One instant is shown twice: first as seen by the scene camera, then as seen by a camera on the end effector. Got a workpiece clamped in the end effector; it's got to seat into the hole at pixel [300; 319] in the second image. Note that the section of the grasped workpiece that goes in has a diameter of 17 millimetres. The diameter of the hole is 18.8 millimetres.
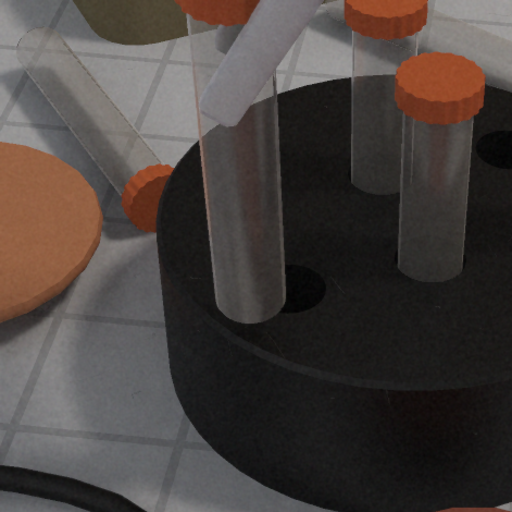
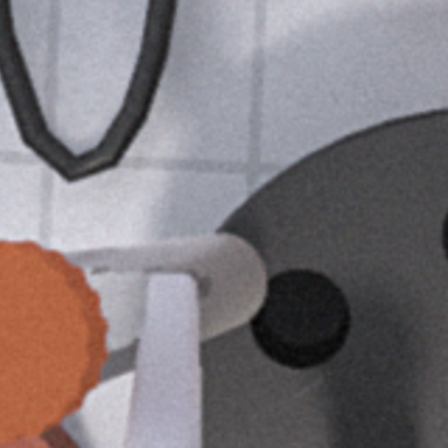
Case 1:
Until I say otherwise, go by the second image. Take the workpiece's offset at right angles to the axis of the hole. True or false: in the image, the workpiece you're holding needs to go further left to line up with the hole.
False
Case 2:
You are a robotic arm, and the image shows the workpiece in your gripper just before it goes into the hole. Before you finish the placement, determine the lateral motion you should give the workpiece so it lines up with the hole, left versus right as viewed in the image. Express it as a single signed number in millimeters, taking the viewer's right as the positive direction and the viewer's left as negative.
+14.0 mm
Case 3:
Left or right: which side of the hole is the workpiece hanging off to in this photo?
left
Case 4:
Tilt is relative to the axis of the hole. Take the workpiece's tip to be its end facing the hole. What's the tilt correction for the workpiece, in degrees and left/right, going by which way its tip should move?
9° left
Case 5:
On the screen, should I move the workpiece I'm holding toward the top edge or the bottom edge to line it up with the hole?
bottom
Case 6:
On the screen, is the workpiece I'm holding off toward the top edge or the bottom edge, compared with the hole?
top
